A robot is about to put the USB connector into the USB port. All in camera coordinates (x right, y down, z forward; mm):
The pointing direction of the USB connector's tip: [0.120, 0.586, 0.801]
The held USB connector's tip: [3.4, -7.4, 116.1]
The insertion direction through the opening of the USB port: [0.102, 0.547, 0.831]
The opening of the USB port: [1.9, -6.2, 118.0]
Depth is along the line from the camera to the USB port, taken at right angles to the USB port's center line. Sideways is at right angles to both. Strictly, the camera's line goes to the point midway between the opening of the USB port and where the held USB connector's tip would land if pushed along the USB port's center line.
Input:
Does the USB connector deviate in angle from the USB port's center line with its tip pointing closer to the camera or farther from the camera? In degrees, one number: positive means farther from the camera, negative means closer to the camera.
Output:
-2.9
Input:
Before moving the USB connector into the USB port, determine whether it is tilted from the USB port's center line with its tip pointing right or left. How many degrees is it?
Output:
0.8 degrees right
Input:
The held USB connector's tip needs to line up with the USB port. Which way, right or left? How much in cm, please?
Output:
0.17 cm left
